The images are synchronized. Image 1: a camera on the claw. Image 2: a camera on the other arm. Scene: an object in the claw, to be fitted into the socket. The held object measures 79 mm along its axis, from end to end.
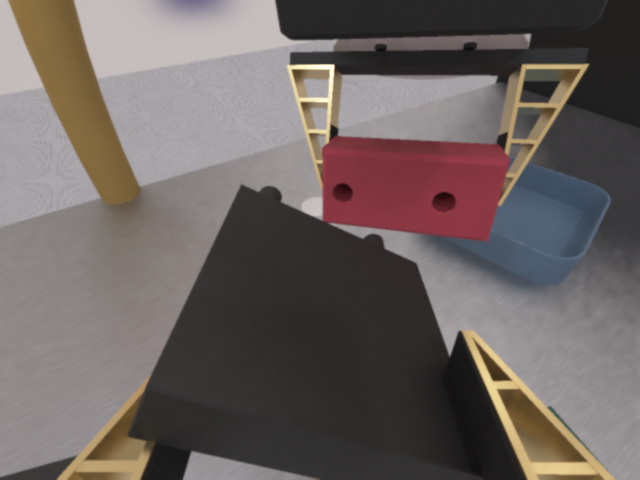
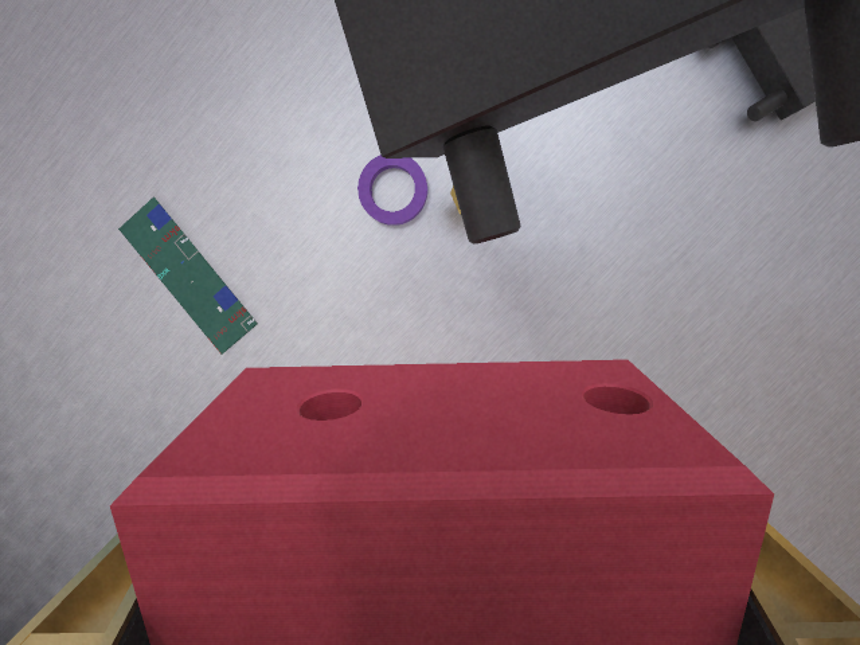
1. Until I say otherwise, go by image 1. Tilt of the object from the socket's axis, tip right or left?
left
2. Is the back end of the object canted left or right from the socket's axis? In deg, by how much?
16 degrees right
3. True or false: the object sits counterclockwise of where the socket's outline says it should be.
False.
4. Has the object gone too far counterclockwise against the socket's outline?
No
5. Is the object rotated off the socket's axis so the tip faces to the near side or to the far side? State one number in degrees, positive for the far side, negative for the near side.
-1
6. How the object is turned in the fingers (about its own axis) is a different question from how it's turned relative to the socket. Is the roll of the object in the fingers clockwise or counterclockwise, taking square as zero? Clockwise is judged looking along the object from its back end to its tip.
clockwise
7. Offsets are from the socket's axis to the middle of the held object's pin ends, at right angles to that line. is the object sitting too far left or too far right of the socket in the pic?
too far left
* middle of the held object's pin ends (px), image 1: [323, 219]
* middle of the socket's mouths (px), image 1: [391, 197]
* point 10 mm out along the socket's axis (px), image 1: [389, 207]
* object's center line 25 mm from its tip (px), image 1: [323, 262]
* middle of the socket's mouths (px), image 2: [472, 400]
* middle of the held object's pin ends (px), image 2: [646, 196]
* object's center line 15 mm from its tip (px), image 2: [622, 73]
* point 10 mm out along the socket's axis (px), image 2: [473, 337]
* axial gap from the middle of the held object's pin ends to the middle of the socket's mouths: 28.6 mm
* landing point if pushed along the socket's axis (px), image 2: [622, 398]
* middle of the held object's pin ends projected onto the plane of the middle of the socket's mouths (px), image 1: [340, 192]
